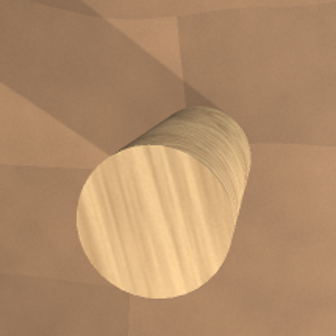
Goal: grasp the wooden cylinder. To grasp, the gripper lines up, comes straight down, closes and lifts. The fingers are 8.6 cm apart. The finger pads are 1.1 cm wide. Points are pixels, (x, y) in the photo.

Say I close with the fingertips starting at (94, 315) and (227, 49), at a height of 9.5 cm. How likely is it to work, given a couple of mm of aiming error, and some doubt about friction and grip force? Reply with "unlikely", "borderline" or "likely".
likely
